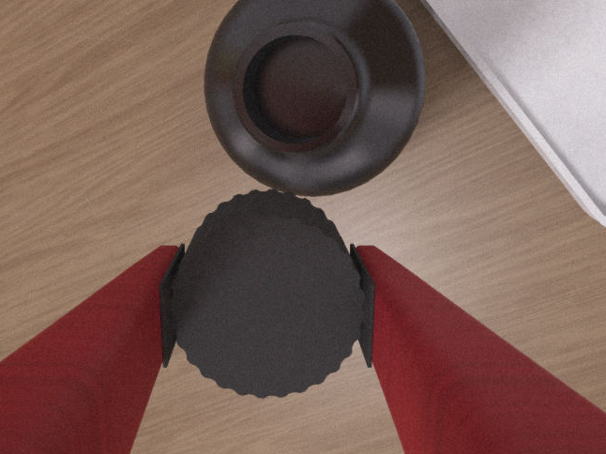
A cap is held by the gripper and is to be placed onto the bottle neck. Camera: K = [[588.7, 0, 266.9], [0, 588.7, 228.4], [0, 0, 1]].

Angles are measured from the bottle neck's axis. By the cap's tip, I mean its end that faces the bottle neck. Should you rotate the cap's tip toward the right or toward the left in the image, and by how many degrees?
Toward the right, 11.4°

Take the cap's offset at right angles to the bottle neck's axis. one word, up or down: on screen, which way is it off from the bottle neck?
down

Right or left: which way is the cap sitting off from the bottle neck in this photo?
left

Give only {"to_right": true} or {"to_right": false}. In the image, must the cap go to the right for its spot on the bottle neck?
{"to_right": true}
